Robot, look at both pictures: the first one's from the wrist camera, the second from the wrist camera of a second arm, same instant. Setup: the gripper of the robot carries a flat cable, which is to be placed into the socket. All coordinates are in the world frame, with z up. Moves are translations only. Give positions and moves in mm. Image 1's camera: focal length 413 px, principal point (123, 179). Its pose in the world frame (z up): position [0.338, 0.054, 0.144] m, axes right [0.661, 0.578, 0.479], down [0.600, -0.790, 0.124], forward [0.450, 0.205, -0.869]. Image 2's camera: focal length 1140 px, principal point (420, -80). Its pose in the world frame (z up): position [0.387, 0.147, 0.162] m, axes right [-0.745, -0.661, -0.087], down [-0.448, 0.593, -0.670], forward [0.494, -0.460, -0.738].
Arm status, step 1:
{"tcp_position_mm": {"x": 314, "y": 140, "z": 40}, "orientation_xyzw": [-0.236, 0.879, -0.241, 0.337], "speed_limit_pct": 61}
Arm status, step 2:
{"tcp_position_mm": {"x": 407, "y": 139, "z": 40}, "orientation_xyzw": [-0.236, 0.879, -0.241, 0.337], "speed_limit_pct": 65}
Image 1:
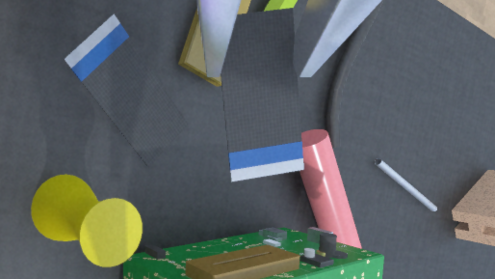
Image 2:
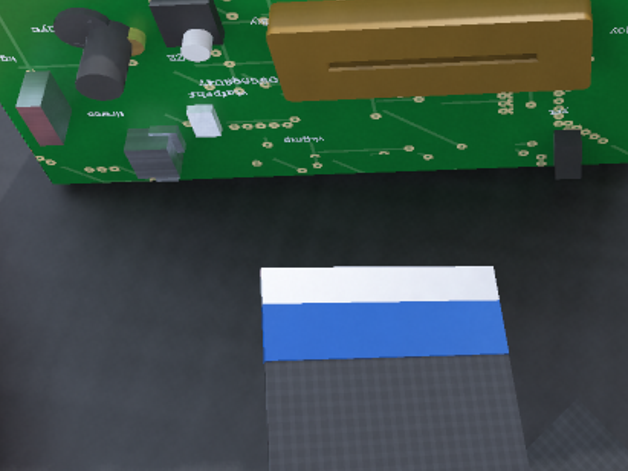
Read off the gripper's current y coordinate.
139 mm
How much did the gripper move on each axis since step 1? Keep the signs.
{"x": 93, "y": -1, "z": 0}
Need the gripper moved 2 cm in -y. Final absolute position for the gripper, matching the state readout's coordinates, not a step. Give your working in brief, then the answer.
Now at {"x": 407, "y": 139, "z": 40}
Move by {"x": 0, "y": -20, "z": 0}
x: 407 + 0 = 407
y: 139 - 20 = 119
z: 40 + 0 = 40
So: {"x": 407, "y": 119, "z": 40}
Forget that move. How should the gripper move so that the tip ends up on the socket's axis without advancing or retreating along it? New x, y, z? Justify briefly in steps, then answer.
Now at {"x": 407, "y": 139, "z": 40}
Move by {"x": -4, "y": -4, "z": -4}
x: 407 - 4 = 403
y: 139 - 4 = 135
z: 40 - 4 = 36
So: {"x": 403, "y": 135, "z": 36}
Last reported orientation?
[-0.236, 0.879, -0.241, 0.337]
